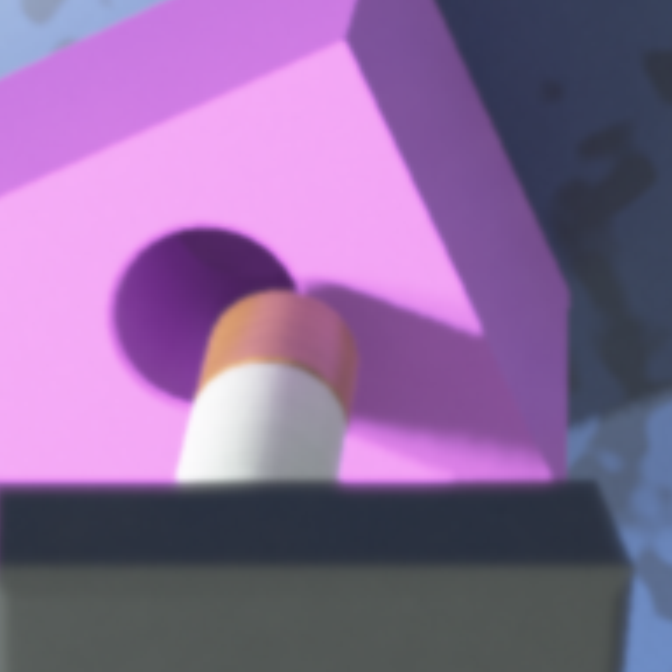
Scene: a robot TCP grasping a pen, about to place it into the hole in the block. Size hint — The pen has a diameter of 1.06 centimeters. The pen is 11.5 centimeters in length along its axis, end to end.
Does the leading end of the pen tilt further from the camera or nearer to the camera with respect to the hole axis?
nearer

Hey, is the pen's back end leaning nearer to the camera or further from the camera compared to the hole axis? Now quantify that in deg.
further, 7°

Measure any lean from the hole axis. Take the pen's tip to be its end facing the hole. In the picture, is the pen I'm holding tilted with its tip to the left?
Yes

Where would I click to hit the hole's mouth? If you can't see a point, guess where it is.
(208, 319)

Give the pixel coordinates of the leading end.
(284, 352)

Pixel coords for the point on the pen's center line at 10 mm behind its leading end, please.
(271, 420)

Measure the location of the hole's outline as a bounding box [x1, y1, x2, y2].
[113, 227, 304, 408]

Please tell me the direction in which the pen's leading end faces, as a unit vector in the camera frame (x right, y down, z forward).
[0.16, -0.52, 0.84]

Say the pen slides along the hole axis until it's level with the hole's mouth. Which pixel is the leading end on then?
(287, 341)
